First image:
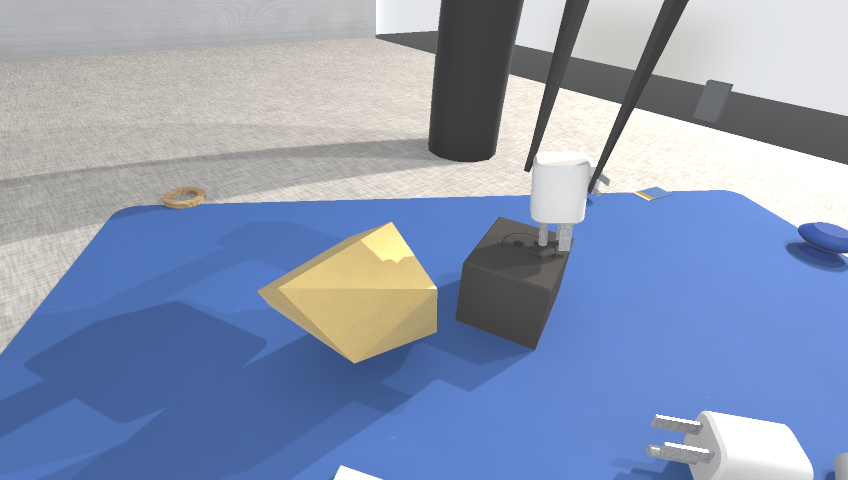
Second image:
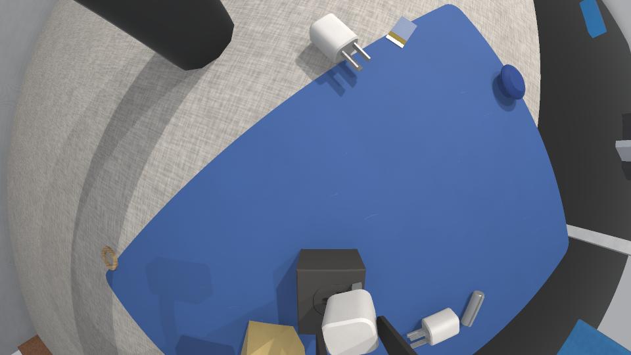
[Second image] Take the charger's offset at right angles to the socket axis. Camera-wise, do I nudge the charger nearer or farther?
farther

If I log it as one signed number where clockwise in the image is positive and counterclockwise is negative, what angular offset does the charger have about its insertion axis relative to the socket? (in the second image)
-17.9°

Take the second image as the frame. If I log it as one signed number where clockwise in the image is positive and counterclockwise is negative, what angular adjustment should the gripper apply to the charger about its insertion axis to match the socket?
17.9°

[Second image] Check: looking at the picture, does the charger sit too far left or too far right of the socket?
Too far right

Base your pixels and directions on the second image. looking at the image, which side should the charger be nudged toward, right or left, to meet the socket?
left

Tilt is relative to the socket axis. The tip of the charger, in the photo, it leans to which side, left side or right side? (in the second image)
right

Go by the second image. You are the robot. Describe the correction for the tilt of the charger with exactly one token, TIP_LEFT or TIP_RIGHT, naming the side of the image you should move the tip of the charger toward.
TIP_LEFT

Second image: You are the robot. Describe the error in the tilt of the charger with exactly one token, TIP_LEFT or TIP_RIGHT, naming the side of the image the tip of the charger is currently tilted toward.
TIP_RIGHT

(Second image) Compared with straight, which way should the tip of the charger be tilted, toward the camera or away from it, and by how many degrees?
Toward the camera, 2.2°

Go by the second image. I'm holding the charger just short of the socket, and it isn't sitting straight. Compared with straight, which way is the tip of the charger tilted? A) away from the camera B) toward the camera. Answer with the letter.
A

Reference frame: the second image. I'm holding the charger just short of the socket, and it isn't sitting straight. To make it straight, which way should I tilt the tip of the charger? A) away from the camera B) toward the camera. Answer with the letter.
B
